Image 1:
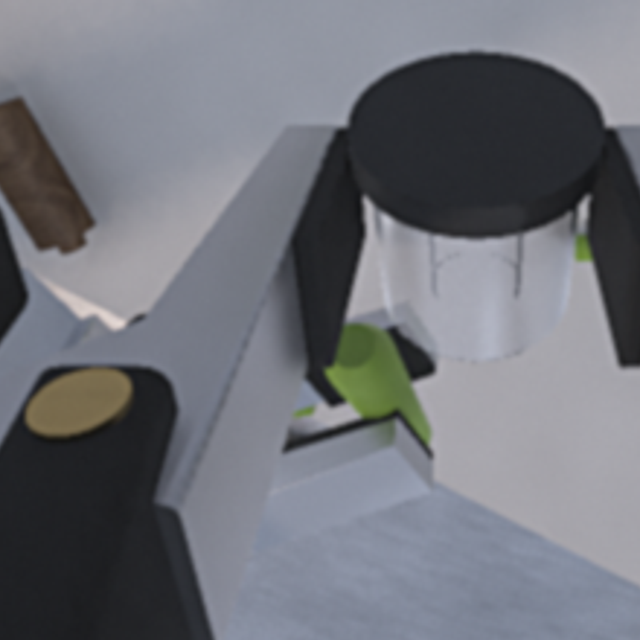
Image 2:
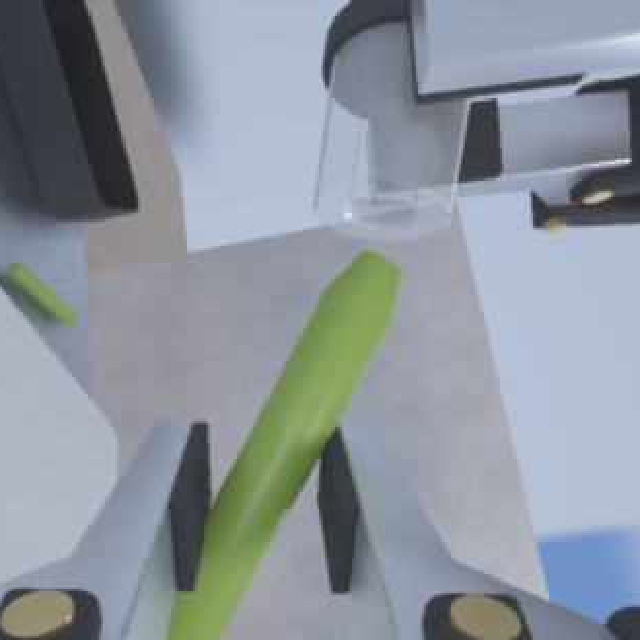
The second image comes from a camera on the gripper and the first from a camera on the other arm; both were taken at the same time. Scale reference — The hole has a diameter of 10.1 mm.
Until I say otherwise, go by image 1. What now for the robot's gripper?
Tilt the held object's rear end 4° to the left and 20° nearer to the camera, pivoting on its tip. Move the held object 15.6 mm to the right and 3.2 mm nearer to the camera. Then slide it straight in.

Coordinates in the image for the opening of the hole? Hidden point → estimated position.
(476, 287)

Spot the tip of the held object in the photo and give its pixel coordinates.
(352, 345)

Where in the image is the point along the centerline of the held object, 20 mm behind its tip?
(375, 382)

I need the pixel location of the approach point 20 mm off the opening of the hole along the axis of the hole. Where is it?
(476, 385)

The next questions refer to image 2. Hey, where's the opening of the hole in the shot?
(380, 216)

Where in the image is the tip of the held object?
(380, 264)

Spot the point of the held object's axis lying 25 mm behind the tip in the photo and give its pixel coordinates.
(288, 437)

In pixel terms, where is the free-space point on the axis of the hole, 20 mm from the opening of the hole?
(360, 346)

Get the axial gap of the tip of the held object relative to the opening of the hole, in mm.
12.6 mm

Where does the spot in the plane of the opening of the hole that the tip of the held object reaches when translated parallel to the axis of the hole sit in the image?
(396, 161)

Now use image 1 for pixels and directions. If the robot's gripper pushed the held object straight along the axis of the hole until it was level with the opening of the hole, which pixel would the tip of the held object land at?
(340, 280)
